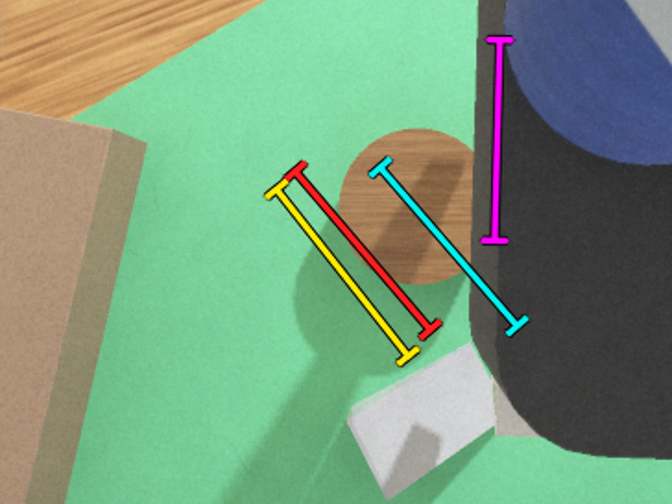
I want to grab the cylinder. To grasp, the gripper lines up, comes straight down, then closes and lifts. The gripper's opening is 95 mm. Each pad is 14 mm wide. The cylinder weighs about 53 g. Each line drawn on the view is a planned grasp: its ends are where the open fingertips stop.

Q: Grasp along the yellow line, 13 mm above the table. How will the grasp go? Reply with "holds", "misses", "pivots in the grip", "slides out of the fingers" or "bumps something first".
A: misses
